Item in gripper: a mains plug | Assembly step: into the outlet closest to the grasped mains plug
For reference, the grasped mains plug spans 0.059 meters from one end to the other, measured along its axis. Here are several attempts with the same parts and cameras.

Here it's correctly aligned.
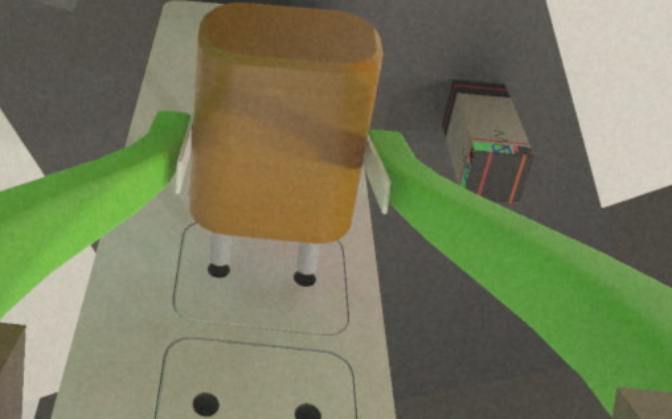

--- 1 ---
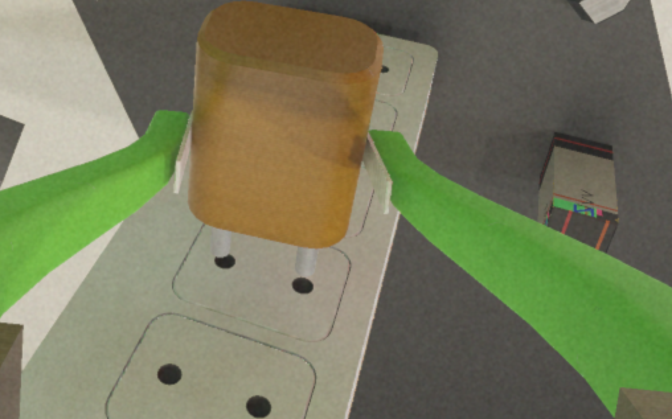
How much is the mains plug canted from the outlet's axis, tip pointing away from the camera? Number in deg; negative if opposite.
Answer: 2

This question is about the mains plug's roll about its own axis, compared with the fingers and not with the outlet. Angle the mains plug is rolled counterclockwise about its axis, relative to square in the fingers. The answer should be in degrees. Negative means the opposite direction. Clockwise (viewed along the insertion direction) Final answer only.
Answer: -9

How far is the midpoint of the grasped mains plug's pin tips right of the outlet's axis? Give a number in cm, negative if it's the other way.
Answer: -0.07

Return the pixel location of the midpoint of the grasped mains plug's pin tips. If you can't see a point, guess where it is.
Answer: (261, 260)

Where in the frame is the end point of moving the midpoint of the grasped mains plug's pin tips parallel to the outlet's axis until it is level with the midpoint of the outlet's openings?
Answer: (257, 293)

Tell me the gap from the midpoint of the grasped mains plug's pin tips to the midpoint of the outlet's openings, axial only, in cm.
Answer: 1.03

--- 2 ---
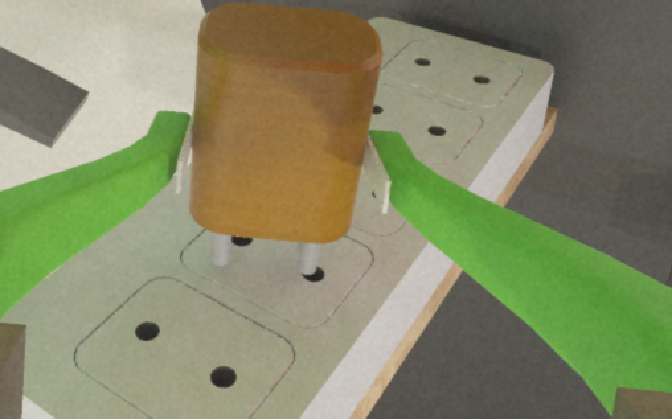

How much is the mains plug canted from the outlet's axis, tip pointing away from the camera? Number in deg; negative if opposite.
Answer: 3

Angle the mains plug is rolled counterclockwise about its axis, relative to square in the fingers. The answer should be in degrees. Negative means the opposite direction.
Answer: 0

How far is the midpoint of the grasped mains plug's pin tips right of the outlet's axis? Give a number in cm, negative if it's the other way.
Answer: -0.30

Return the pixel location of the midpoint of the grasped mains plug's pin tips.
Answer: (262, 264)

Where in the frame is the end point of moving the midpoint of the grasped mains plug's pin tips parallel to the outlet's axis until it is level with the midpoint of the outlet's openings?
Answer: (262, 270)

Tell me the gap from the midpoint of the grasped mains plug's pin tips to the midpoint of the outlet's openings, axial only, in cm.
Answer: 0.18

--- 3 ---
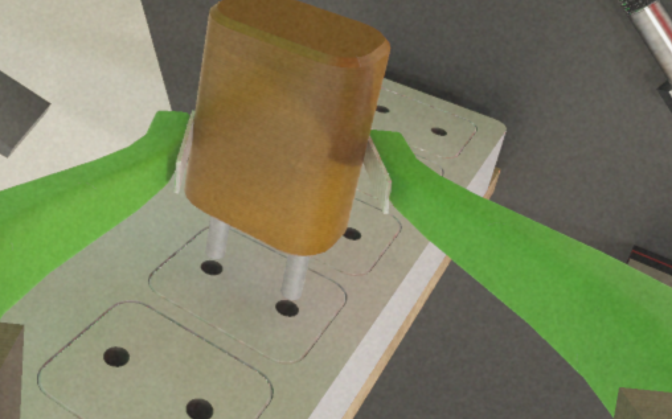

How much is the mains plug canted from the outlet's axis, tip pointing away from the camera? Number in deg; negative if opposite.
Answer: 0

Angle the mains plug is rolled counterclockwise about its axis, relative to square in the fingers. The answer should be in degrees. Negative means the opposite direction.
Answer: -29

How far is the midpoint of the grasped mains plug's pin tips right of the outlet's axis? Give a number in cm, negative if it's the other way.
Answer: 0.01

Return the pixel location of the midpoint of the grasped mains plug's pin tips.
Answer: (251, 273)

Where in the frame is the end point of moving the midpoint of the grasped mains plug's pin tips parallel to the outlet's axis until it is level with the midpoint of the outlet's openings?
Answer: (249, 286)

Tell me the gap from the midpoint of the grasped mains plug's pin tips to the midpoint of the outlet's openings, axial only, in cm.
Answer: 0.35

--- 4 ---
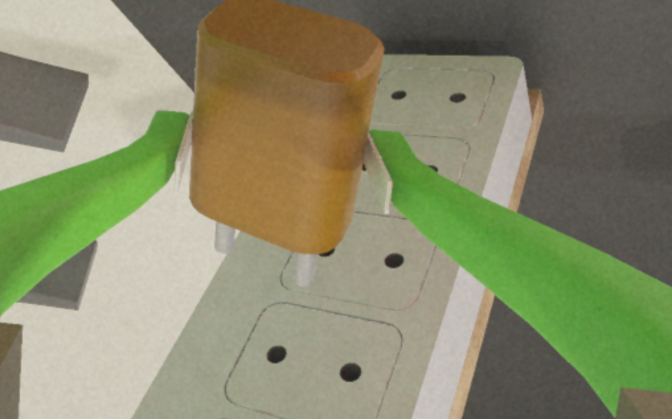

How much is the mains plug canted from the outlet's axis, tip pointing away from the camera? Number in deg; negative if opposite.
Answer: 5

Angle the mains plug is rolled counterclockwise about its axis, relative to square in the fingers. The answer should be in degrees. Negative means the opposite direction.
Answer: -22

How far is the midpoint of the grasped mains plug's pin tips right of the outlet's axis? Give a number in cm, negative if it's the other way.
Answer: -0.22

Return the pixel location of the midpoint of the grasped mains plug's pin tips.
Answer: (262, 264)

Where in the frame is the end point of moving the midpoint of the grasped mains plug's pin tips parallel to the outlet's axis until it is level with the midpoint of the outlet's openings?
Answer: (299, 355)

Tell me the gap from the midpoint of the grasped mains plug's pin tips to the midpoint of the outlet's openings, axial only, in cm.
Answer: 3.11

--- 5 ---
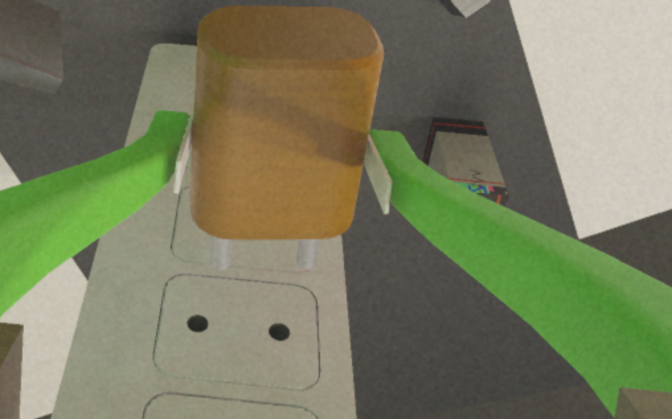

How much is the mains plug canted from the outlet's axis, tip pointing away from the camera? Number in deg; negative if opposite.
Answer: 0

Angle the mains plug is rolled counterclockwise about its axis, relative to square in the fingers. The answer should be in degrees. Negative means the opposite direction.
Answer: 8

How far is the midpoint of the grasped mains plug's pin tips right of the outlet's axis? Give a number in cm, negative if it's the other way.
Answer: 0.39

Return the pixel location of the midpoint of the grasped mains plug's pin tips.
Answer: (262, 264)

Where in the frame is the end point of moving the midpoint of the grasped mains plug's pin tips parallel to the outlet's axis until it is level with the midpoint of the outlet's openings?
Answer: (255, 329)

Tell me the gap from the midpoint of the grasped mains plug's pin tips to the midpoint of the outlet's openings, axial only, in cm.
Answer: 2.10
